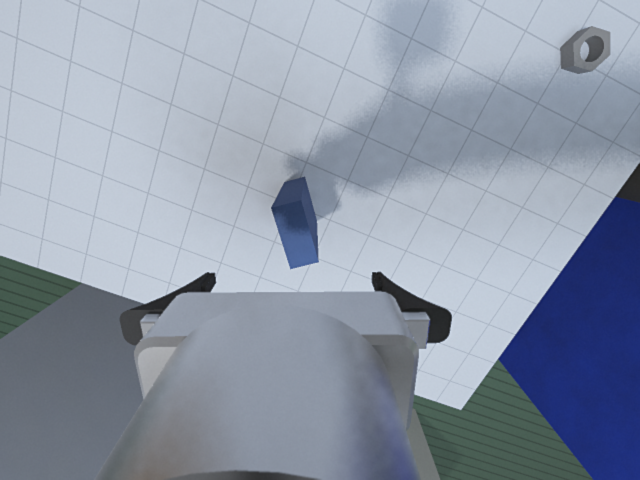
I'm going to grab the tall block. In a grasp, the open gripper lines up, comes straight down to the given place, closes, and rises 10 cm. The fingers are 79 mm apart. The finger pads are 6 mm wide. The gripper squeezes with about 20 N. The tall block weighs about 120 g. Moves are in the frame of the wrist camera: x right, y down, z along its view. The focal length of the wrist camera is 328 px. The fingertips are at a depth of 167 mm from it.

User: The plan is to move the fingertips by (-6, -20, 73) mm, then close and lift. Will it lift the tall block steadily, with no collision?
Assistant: No.

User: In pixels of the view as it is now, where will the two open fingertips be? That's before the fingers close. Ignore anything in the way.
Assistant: (239, 238) and (347, 238)

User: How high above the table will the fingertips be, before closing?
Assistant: 117 mm
